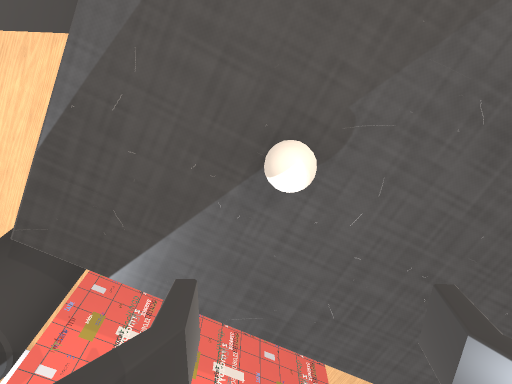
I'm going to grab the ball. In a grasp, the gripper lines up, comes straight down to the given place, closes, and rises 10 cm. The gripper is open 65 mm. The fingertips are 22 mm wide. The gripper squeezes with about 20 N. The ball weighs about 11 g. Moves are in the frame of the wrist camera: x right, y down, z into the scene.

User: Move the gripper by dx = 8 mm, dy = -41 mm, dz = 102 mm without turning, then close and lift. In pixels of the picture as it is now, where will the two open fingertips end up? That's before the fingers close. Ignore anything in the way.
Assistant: (241, 180) and (355, 182)

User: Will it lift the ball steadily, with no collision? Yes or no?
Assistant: No
